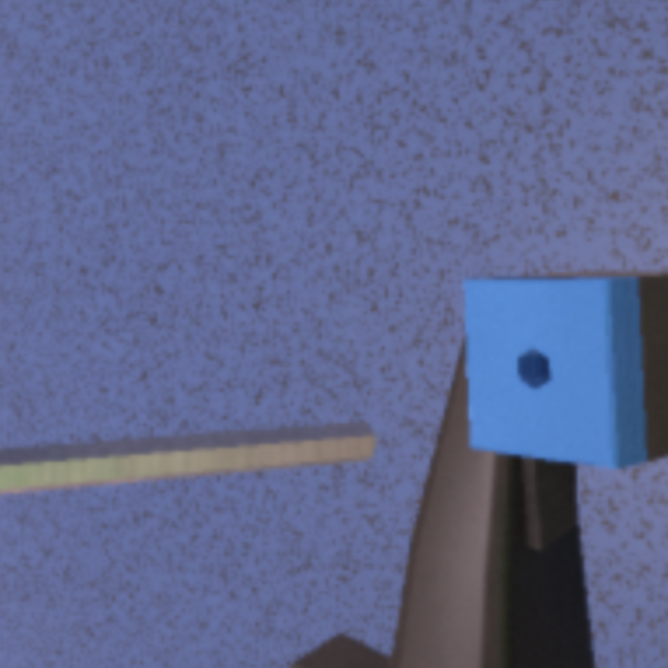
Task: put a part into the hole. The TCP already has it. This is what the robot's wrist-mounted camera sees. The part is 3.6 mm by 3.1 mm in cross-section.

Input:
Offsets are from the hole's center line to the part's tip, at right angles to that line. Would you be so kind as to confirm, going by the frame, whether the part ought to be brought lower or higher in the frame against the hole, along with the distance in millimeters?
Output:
Higher, 4 mm
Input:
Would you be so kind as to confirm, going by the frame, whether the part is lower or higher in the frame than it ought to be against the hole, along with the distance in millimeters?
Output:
Lower, 4 mm
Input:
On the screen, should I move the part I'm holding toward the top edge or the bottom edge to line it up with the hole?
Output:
top
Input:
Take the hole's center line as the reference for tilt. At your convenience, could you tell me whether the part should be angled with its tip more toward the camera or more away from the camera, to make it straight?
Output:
Away
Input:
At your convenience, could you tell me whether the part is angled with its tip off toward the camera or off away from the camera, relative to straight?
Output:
Toward
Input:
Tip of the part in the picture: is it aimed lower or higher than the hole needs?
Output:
lower
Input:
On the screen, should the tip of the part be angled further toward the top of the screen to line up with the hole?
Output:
Yes
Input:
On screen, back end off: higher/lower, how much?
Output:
Higher, 4°
